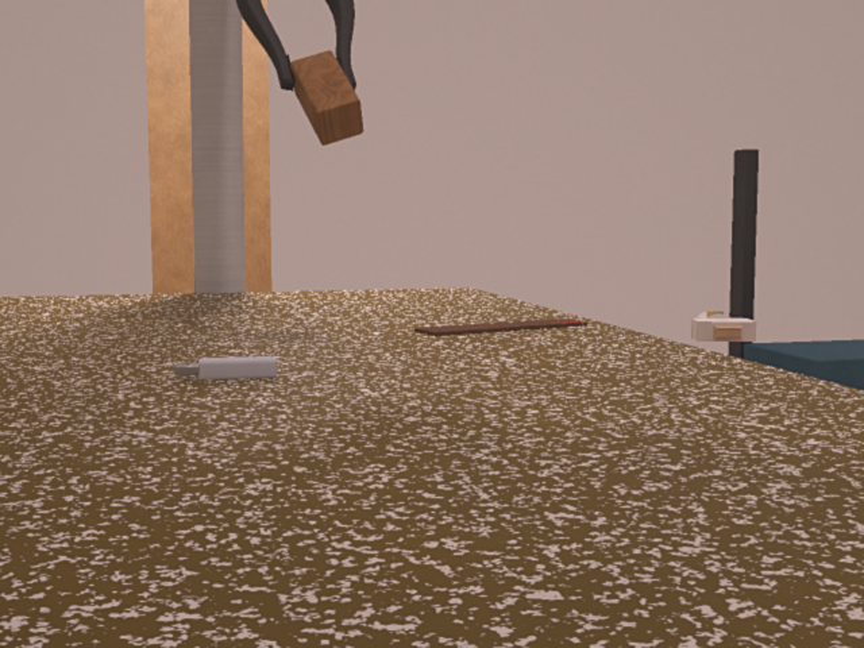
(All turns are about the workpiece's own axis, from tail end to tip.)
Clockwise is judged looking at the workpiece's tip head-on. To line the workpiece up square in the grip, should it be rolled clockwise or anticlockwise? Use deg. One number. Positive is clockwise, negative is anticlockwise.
+19
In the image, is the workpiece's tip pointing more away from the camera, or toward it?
Toward
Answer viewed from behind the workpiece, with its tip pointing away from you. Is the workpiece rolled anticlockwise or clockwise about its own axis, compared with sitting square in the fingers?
Clockwise
